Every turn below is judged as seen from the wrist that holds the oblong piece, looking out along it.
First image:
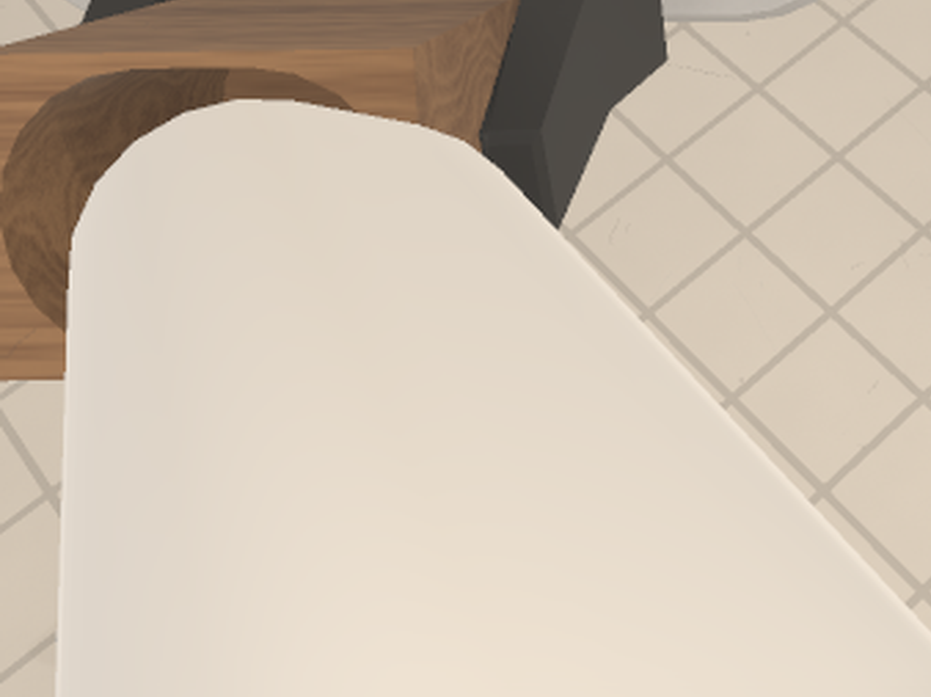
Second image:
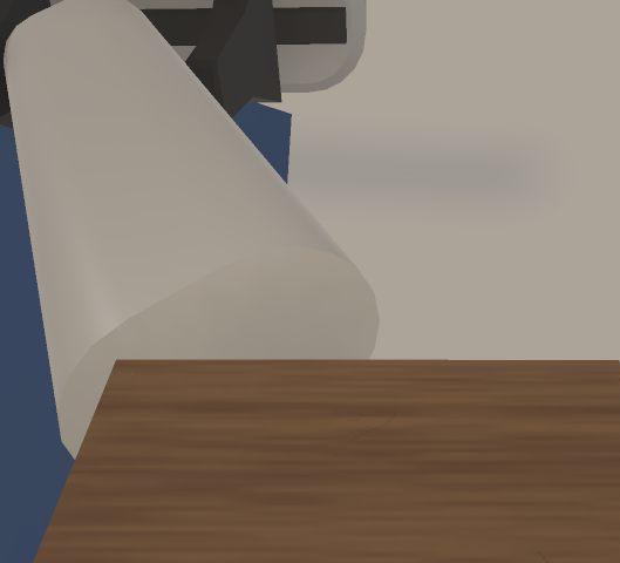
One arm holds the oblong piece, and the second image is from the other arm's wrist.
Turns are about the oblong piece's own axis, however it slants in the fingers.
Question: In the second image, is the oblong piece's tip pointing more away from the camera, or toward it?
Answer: Toward
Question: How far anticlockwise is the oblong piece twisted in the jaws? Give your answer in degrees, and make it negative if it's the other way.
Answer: -17
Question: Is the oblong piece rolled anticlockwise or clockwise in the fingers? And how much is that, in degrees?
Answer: Clockwise, 17°
